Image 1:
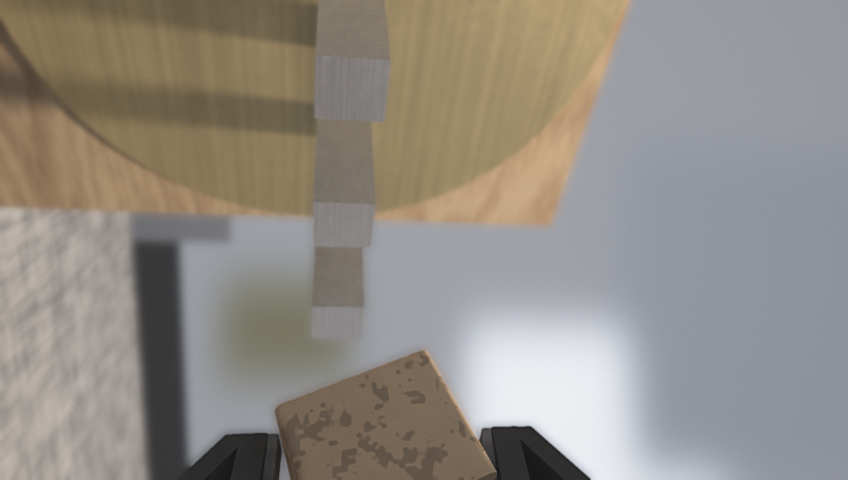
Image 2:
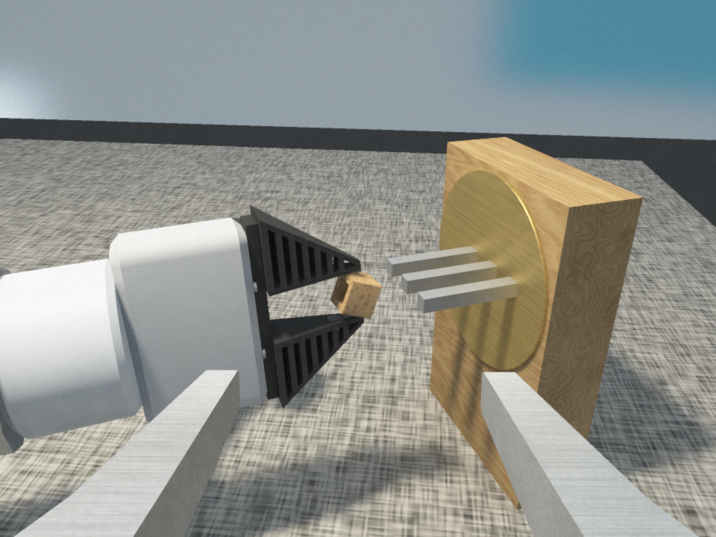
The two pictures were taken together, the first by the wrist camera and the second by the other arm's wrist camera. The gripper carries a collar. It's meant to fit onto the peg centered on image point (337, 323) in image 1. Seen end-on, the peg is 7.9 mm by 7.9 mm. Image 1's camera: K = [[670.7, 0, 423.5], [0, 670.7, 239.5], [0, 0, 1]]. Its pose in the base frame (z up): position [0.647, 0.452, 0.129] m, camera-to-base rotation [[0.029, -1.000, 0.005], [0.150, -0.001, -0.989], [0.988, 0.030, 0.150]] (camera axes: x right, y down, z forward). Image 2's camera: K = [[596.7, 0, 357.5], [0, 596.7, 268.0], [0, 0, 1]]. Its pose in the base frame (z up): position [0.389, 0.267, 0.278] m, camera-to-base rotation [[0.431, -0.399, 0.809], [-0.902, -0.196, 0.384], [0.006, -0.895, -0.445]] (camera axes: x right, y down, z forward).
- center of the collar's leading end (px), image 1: (354, 414)
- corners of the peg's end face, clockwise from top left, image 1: (311, 306), (365, 307), (361, 339), (310, 339)
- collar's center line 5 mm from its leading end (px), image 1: (371, 451)
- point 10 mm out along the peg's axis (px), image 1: (337, 379)
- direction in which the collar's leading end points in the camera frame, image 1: [-0.44, -0.68, 0.59]
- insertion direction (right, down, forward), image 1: [-0.09, -0.70, 0.71]
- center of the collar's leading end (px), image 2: (369, 296)
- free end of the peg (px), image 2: (420, 302)
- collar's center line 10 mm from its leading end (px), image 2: (351, 292)
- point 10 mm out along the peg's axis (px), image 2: (401, 306)
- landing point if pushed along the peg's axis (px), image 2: (411, 289)
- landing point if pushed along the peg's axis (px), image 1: (352, 272)

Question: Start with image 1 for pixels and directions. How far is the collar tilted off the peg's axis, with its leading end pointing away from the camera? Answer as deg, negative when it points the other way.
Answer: -2

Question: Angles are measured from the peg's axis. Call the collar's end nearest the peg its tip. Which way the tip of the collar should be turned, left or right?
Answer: It should be turned to the right.

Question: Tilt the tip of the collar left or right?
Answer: Right

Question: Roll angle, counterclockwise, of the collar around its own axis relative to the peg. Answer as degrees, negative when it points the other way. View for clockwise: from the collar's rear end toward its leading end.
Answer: 5

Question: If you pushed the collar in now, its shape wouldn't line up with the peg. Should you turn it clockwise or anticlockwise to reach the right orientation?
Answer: Turn it clockwise.

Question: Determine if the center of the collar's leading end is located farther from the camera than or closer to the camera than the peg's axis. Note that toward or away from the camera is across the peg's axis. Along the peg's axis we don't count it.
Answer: closer

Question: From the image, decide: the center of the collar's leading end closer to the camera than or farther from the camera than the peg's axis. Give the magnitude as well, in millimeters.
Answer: 11.5 mm closer

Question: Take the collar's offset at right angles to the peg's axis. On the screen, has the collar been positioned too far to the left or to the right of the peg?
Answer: It has been positioned too far to the right.

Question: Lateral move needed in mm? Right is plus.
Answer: -2.2 mm

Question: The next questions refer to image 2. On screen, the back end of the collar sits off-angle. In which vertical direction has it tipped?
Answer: Up

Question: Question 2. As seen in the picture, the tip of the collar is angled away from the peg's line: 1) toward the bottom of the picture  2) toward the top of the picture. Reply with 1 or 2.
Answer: 1
